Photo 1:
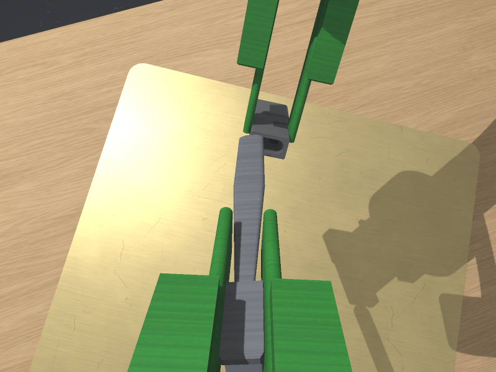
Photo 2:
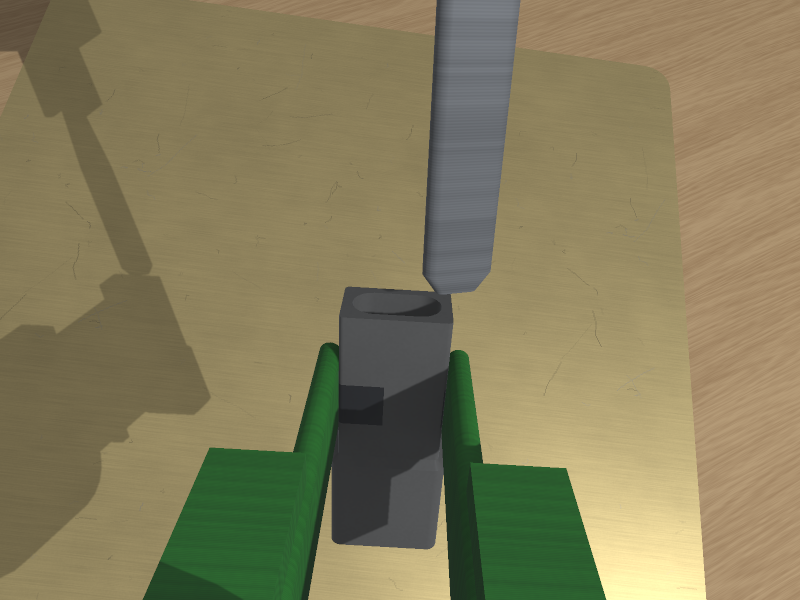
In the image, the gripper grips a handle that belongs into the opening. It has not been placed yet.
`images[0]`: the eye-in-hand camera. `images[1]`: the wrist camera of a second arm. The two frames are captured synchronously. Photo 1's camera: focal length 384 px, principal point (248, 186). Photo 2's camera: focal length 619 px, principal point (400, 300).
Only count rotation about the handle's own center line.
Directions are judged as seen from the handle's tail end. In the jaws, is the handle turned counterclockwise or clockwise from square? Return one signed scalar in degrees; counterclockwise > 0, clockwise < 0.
7
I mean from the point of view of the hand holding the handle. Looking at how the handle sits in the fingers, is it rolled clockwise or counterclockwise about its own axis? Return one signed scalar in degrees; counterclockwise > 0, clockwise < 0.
7
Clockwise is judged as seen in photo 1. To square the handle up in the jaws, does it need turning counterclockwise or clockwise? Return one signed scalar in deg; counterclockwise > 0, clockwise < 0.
-7
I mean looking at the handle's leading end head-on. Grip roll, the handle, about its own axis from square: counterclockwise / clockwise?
clockwise
